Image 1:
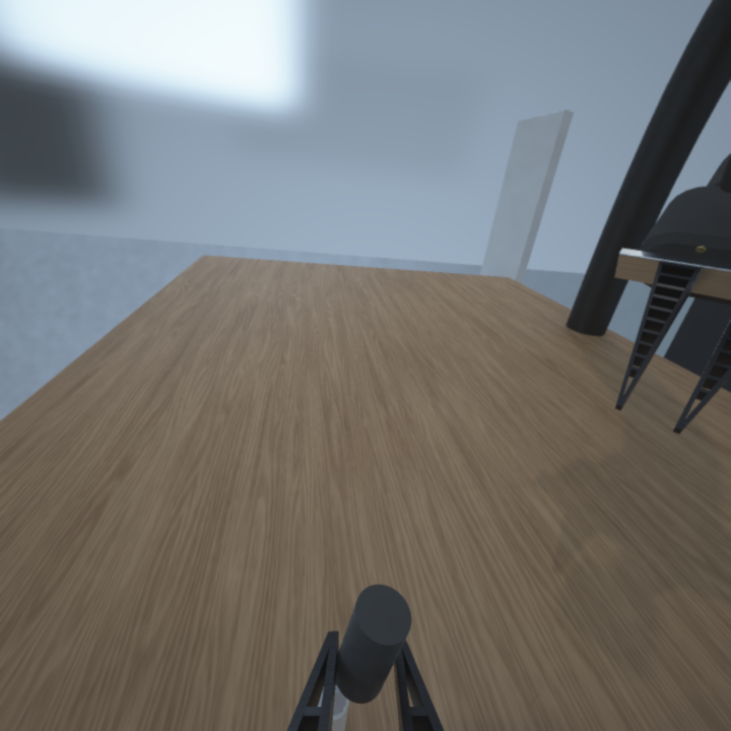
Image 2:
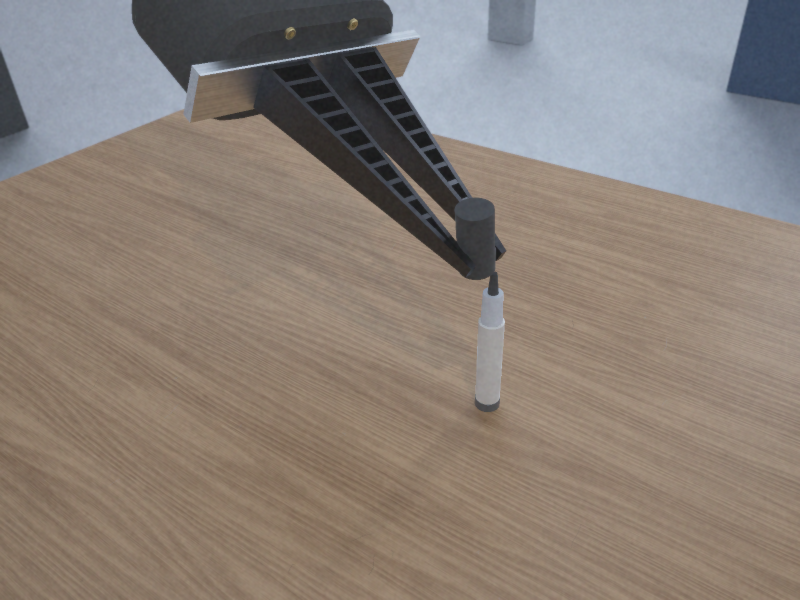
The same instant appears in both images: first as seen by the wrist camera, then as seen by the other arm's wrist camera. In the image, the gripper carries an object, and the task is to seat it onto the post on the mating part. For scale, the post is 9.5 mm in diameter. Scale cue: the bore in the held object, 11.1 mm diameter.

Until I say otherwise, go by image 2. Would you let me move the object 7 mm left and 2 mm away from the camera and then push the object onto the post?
No. That move goes the wrong way. Swing the object's upper end 3 degrees right and 7 degrees away from the camera, pivoting on its leading end. Shift the object 7 mm right and 2 mm away from the camera. Then slide it straight on.
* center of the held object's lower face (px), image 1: (358, 671)
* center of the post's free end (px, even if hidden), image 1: (337, 660)
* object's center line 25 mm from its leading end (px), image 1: (379, 621)
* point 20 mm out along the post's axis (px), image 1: (342, 623)
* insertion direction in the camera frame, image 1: [-0.10, 0.88, 0.45]
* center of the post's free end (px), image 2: (494, 273)
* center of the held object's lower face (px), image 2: (476, 268)
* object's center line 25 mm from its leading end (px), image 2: (474, 217)
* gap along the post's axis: 4 mm
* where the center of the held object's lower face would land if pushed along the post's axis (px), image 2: (476, 276)
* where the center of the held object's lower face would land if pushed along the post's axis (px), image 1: (357, 678)
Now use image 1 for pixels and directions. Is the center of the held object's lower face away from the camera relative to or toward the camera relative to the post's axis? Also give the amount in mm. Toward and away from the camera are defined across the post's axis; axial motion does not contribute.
toward, 3 mm
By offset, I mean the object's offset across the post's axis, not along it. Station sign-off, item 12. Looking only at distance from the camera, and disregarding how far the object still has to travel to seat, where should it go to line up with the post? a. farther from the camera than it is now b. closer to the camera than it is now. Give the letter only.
a
